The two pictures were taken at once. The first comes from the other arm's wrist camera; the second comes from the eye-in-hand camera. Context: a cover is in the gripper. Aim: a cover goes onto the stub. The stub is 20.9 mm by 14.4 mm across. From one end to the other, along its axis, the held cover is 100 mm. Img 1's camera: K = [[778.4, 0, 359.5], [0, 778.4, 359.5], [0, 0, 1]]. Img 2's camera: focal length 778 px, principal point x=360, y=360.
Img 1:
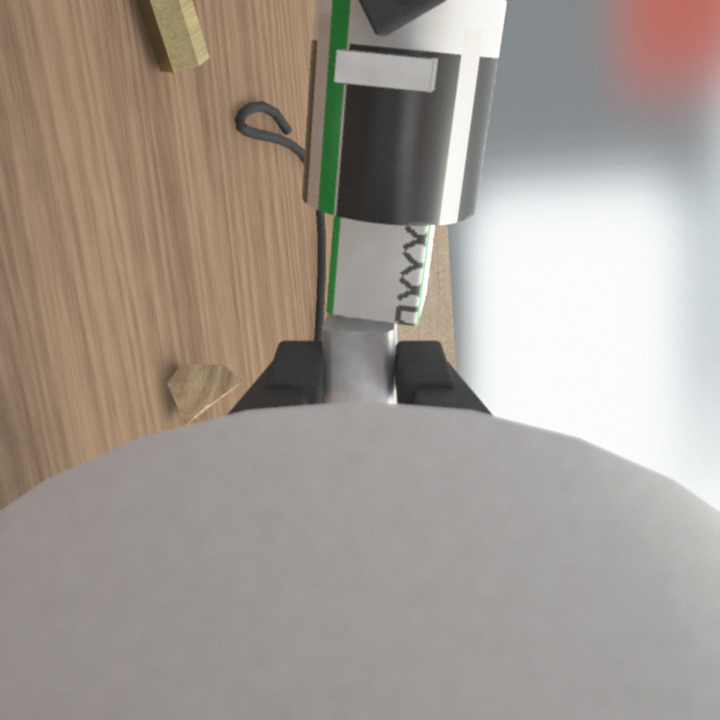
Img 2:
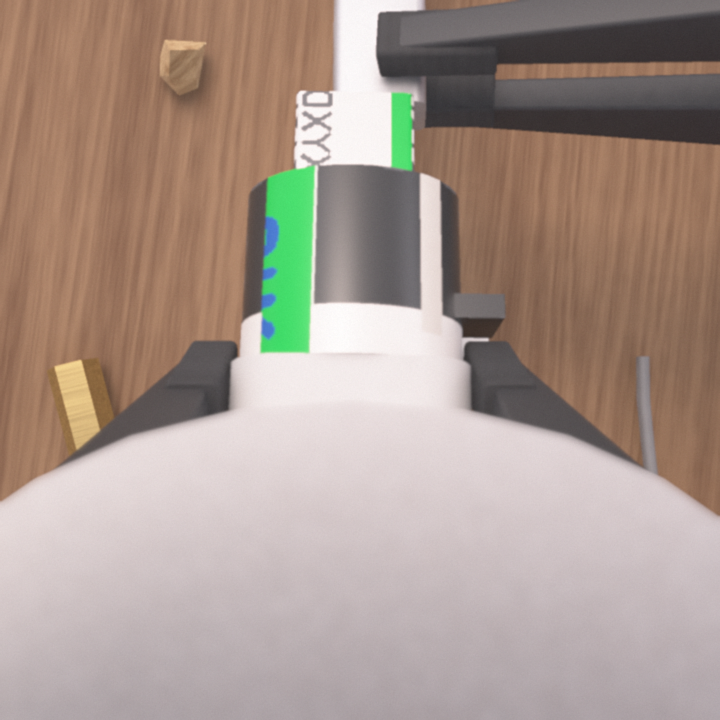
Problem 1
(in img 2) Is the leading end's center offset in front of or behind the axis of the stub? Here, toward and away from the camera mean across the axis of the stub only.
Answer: in front
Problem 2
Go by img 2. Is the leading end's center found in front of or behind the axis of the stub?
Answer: in front
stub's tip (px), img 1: x=361, y=314
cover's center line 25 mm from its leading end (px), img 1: x=391, y=185
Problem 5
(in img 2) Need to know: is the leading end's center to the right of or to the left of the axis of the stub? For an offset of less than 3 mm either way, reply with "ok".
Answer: left
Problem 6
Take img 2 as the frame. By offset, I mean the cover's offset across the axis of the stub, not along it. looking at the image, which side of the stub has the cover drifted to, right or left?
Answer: left
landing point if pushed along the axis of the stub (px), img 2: x=355, y=110
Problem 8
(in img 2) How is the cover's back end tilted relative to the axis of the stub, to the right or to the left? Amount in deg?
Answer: 0.3° left
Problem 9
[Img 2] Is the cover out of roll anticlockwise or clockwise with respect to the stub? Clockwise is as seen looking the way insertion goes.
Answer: clockwise
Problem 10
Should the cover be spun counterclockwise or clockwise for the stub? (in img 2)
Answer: Counterclockwise
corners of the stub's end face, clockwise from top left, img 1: x=333, y=299, x=397, y=300, x=393, y=332, x=320, y=330
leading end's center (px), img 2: x=355, y=115
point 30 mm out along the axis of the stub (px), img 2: x=379, y=242
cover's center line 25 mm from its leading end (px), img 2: x=353, y=217
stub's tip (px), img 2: x=379, y=117
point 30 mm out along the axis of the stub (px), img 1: x=360, y=168
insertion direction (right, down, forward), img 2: [0.01, -0.99, 0.16]
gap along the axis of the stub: 1.1 mm
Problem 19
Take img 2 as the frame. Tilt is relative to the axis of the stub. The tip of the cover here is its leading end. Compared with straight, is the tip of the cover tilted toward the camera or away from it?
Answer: The tip is tilted 5.4° away from the camera.
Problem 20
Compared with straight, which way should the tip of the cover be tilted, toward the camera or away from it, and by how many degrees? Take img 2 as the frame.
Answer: Toward the camera, 5.4°
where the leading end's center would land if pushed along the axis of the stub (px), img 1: x=378, y=307
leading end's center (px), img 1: x=378, y=302
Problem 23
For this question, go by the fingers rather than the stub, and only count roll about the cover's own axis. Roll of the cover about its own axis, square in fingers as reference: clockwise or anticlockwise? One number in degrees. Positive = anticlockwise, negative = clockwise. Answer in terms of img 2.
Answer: -0.1
